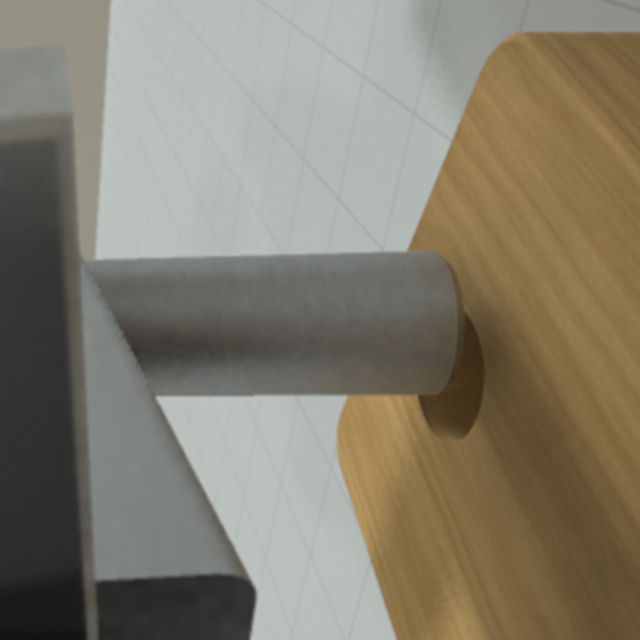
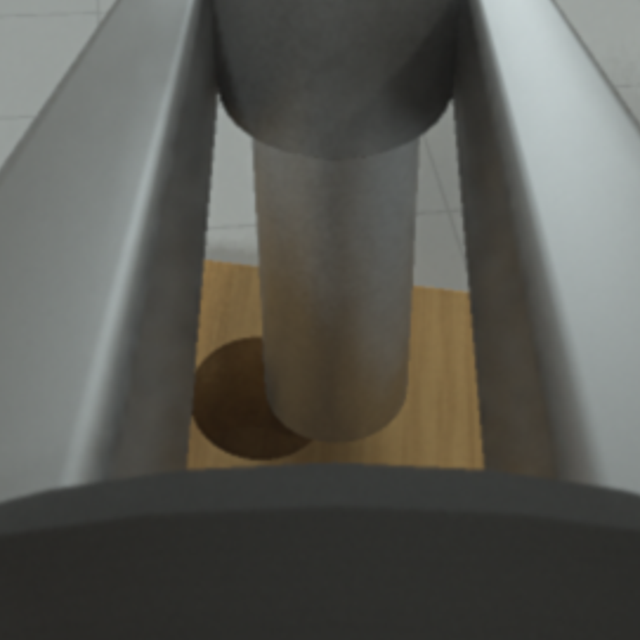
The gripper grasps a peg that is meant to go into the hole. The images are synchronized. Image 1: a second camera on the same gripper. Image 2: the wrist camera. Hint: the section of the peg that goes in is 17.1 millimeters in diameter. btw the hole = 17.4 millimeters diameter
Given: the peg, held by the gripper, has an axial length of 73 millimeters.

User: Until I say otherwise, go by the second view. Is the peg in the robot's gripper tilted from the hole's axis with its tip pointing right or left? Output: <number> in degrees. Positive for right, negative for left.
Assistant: +6
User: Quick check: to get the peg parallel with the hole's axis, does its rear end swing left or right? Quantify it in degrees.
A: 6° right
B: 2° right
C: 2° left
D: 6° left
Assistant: A
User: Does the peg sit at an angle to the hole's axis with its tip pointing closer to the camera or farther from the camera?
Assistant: closer
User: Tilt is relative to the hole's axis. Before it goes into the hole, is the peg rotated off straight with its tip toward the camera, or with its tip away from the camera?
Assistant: It's rotated with its tip toward the camera.
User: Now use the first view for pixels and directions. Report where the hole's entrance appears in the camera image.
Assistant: (447, 373)
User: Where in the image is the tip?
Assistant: (440, 322)
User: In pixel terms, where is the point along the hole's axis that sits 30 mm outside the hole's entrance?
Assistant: (208, 372)
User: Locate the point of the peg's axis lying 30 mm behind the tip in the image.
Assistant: (182, 326)
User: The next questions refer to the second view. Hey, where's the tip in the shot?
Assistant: (336, 388)
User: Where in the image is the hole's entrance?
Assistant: (260, 395)
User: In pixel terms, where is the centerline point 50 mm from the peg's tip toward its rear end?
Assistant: (335, 49)
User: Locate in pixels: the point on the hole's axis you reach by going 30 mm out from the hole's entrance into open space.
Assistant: (276, 235)
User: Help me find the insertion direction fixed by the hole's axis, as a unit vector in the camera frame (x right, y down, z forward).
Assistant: [-0.10, 0.76, 0.64]
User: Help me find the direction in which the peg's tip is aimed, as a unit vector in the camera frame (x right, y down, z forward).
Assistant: [0.00, 0.82, 0.57]
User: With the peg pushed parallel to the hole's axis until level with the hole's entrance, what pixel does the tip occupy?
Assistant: (333, 407)
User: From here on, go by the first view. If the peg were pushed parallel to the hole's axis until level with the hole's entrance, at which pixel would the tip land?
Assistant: (475, 322)
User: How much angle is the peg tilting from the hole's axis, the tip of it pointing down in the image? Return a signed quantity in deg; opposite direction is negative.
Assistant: -1
